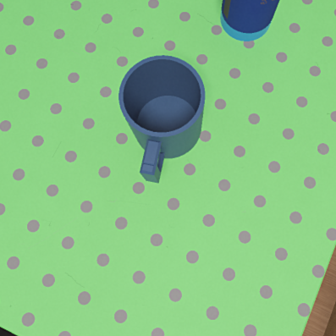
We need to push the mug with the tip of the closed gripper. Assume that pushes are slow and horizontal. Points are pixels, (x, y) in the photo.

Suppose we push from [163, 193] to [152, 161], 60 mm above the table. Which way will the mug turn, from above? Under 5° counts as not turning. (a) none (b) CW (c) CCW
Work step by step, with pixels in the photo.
In the photo, it goes mostly up.
The center of mass is at [164, 120]. Projected to the push's height, it's at [162, 110].
The push's line passes left of the center of mass.
Pushing up, left of the center of mass, turns it clockwise.
Answer: b
